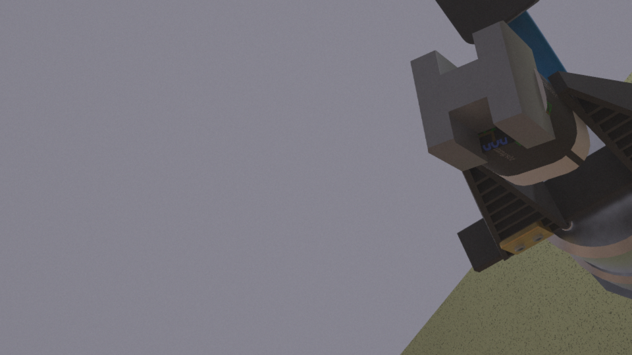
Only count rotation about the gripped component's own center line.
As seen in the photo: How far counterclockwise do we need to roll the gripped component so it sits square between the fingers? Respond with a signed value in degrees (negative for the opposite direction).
14
